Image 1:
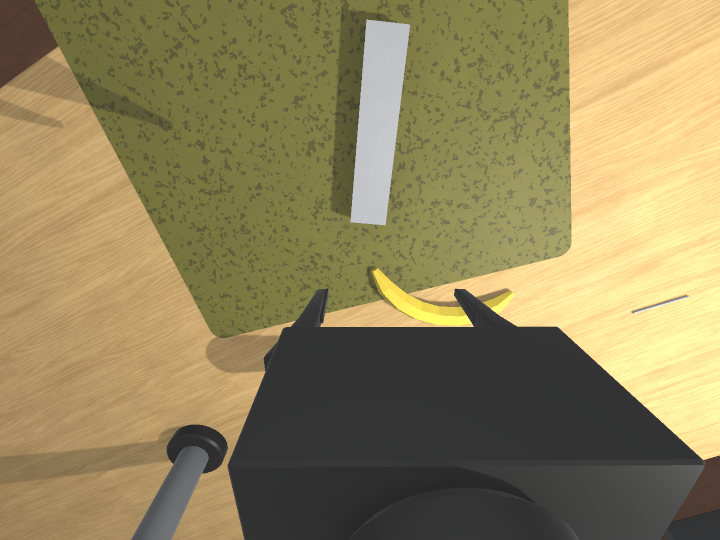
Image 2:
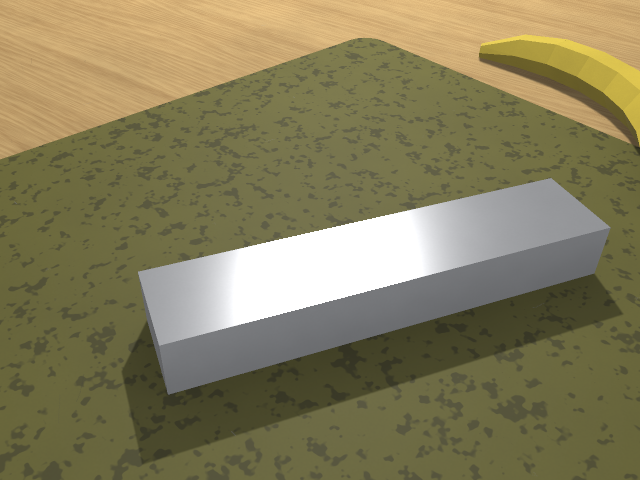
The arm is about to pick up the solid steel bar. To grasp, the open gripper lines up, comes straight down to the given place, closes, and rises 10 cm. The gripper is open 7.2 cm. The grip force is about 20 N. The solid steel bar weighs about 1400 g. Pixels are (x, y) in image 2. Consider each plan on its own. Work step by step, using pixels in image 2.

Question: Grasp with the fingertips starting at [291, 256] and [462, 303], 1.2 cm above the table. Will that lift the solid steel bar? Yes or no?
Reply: Way in: clear.
The fingers overlap it by 1.3 cm from their tips.
They meet a corner or a slope.
That's too steep for friction to hold.
Answer: No

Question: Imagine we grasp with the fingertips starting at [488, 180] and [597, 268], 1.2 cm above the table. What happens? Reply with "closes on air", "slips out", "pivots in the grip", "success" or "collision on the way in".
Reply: Way in: clear.
The fingers overlap it by 1.3 cm from their tips.
Width at the pads: 3.9 cm
Once gripped, the pads press on it head-on.
Weight: about 1400 g
Center of mass: [383, 272], 8.2 cm horizontally from the middle of where it's gripped
That's more twist than the pads can resist.
Answer: pivots in the grip
